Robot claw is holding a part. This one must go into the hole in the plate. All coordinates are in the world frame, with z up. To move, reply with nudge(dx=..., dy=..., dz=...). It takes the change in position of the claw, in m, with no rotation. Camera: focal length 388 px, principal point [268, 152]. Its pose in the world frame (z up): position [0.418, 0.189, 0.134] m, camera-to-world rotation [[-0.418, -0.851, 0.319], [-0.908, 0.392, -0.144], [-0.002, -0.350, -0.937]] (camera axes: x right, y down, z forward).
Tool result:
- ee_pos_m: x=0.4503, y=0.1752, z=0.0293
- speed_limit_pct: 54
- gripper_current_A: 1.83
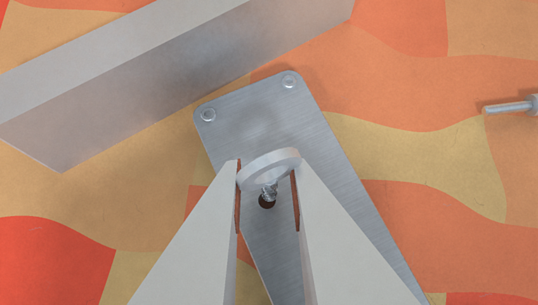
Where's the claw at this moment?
x=0.4503, y=0.1752, z=0.0293

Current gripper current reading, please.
1.83 A
